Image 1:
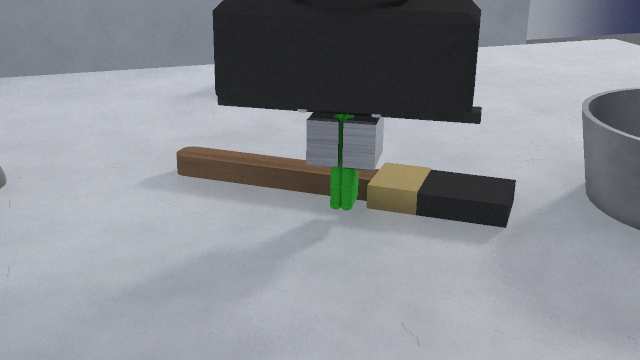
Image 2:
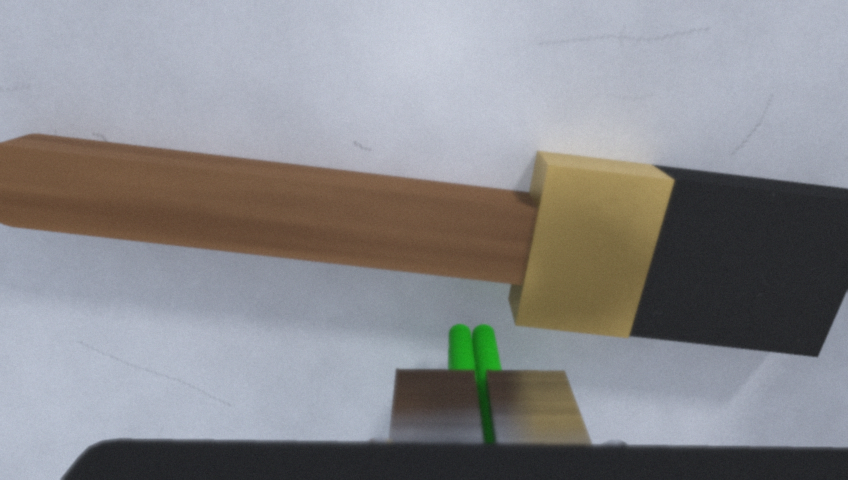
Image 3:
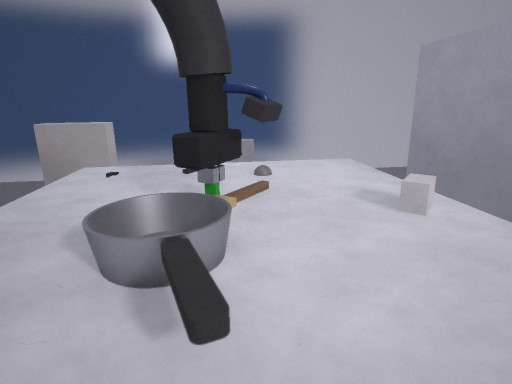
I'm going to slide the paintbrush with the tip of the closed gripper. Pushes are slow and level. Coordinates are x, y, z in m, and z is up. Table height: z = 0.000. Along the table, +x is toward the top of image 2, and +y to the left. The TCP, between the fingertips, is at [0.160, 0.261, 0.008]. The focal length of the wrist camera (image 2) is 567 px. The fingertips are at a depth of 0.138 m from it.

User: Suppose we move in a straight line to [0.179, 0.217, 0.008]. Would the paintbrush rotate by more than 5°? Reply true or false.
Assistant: true

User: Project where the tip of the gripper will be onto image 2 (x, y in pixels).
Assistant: [666, 295]

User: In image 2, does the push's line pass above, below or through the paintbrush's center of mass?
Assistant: Below it

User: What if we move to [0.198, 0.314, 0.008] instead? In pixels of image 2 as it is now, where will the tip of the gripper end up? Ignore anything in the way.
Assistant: [234, 216]
